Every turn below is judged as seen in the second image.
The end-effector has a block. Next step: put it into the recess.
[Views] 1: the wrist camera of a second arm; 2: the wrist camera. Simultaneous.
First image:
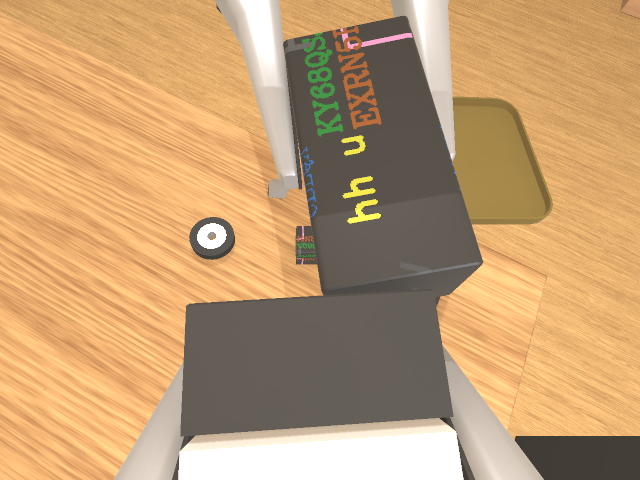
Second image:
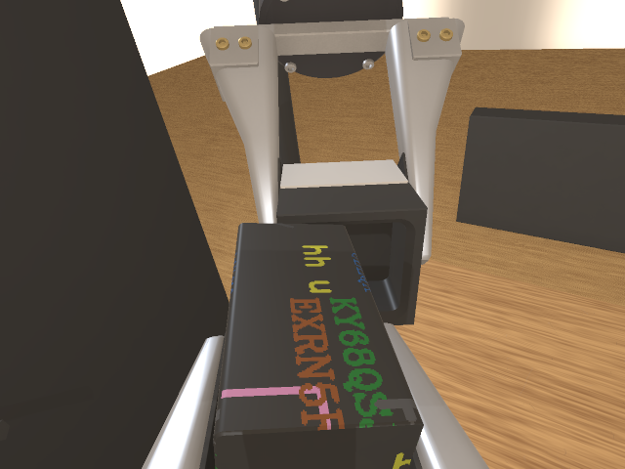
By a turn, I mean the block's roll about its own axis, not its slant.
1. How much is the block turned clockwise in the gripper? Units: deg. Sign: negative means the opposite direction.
7
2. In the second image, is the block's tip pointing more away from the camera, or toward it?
Away
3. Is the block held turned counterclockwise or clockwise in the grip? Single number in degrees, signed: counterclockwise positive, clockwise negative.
-7
